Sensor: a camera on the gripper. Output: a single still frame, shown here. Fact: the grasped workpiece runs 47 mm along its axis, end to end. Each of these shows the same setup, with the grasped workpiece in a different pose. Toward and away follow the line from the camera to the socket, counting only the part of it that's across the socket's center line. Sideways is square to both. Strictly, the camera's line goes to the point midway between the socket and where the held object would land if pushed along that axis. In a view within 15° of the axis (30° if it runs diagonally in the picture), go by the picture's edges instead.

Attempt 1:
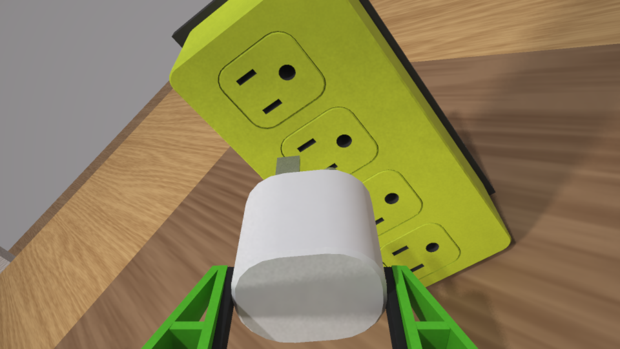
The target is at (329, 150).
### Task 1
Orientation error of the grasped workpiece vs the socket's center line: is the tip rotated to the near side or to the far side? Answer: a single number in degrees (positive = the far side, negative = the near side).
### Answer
3
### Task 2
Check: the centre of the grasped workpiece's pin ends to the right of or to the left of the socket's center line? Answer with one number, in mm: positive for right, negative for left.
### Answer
-6.9
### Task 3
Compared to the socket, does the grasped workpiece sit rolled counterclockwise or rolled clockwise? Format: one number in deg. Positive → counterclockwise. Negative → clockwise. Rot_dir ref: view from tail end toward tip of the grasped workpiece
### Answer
-30
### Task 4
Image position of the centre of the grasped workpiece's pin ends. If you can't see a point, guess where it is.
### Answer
(309, 175)
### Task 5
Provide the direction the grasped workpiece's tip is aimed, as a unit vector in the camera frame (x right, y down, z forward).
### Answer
[0.00, -0.54, 0.84]
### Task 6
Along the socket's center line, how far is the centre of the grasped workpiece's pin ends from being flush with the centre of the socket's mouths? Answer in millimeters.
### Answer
27.1 mm

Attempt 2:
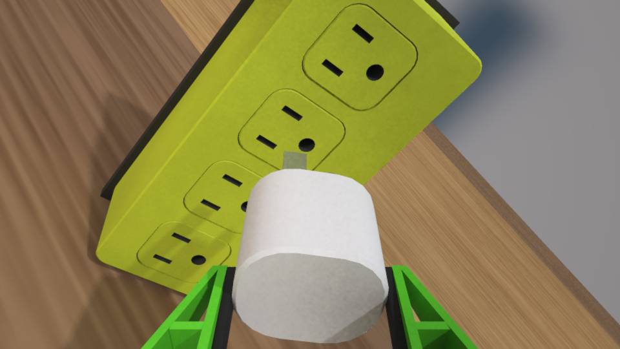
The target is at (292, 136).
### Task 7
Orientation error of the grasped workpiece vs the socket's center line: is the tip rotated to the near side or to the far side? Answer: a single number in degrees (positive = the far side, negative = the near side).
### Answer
6
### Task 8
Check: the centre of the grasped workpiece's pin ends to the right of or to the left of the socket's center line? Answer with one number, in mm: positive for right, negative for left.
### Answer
3.0
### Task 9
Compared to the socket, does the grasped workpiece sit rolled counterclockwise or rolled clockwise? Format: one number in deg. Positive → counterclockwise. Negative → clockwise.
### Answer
30
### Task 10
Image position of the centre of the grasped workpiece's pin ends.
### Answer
(309, 175)
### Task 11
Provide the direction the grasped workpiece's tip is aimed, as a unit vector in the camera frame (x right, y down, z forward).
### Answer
[0.00, -0.54, 0.84]
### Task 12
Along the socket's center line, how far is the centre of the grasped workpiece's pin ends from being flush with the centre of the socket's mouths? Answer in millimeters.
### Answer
17.3 mm

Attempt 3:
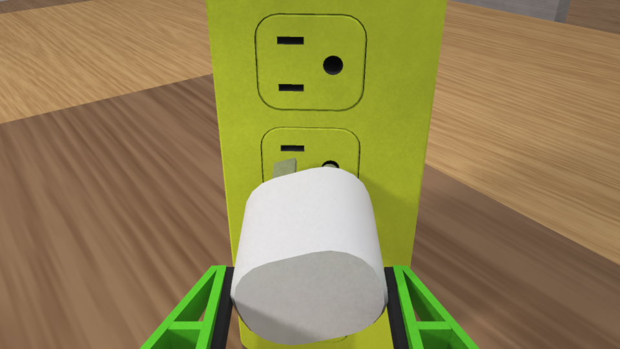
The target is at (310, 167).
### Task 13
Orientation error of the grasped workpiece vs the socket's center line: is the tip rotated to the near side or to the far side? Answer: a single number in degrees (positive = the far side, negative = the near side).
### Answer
-1
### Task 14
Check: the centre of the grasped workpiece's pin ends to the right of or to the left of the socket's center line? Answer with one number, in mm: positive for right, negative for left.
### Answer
0.0
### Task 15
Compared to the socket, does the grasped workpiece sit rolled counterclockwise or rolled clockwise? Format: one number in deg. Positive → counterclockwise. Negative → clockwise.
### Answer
17
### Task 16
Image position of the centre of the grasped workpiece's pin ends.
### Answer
(309, 175)
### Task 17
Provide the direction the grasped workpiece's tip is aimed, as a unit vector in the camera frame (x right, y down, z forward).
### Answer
[0.00, -0.54, 0.84]
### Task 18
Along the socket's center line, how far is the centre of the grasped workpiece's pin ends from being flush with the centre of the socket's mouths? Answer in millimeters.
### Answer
4.2 mm

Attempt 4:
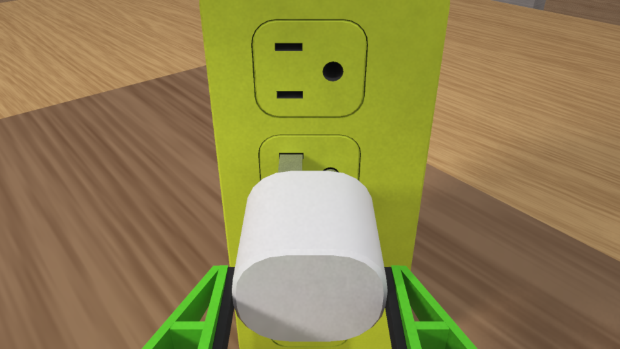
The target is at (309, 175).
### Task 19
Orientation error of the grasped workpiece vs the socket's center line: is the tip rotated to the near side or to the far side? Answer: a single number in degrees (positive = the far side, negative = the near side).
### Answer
0
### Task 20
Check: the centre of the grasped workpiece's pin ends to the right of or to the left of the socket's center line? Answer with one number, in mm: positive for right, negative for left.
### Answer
0.0
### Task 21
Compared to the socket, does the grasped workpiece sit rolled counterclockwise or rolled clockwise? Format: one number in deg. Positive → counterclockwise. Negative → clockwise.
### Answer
0
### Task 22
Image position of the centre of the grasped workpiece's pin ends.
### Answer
(309, 175)
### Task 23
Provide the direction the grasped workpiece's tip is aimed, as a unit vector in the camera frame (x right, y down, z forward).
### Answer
[0.00, -0.54, 0.84]
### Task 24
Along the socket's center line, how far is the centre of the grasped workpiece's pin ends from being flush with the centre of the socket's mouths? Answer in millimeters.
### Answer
0.1 mm

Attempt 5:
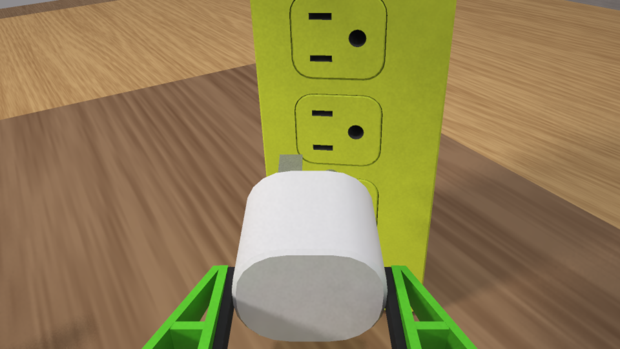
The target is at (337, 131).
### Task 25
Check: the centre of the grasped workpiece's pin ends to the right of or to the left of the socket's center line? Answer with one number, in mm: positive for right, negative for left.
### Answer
-4.9
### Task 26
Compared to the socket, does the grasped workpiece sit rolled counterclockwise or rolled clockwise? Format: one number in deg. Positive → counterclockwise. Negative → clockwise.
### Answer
-2
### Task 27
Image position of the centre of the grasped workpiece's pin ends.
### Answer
(309, 175)
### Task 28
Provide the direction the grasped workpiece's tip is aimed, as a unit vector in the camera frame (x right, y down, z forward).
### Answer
[0.00, -0.54, 0.84]
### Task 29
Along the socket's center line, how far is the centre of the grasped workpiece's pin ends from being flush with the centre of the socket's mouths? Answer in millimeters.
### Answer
27.5 mm

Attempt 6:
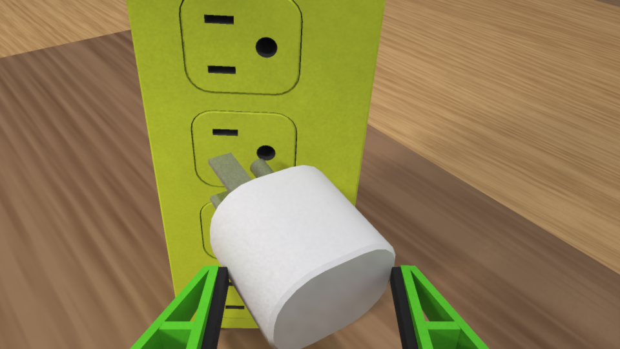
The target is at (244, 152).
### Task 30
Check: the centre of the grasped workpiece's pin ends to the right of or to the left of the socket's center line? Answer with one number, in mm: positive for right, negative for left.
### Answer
-1.2
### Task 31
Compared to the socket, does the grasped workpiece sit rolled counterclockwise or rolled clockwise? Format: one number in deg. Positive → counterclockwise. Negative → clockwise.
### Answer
-1
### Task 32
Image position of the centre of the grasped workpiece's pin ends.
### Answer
(237, 170)
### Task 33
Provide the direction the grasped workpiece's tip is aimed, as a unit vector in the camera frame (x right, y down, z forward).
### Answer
[-0.53, -0.57, 0.62]
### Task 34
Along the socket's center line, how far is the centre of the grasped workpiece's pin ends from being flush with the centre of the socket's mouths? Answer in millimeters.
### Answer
6.9 mm

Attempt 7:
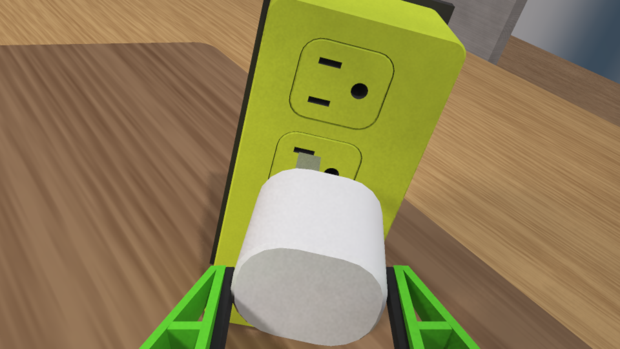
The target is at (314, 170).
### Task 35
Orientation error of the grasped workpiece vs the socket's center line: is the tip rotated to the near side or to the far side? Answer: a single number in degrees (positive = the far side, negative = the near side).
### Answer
2
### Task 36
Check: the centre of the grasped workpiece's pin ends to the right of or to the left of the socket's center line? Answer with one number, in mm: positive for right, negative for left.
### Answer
2.4
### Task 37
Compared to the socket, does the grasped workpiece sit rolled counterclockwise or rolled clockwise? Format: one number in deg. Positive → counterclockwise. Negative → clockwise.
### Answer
3
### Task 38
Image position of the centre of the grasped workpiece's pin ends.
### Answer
(322, 178)
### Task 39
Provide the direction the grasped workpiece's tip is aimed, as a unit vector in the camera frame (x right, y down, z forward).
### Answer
[0.09, -0.51, 0.86]
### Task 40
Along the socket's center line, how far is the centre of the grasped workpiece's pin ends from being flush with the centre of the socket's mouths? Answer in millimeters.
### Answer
21.1 mm

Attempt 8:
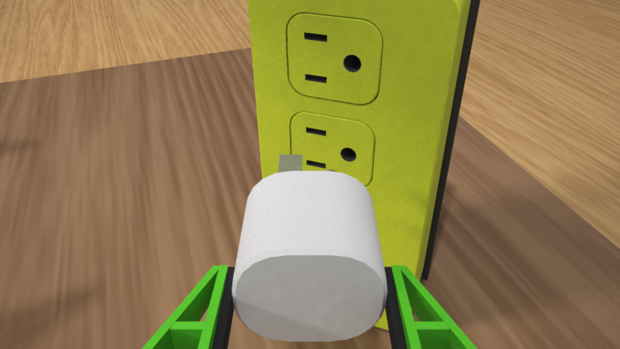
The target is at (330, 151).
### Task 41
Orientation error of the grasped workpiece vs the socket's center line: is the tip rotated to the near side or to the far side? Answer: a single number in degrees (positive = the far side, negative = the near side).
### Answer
12
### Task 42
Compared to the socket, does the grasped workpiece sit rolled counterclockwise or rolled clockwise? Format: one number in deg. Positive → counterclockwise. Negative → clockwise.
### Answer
0
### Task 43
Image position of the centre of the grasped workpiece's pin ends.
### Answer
(309, 175)
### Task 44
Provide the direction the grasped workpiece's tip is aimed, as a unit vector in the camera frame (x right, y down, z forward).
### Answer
[0.00, -0.54, 0.84]
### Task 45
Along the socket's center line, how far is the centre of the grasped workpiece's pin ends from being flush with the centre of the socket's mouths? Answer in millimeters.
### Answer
20.7 mm
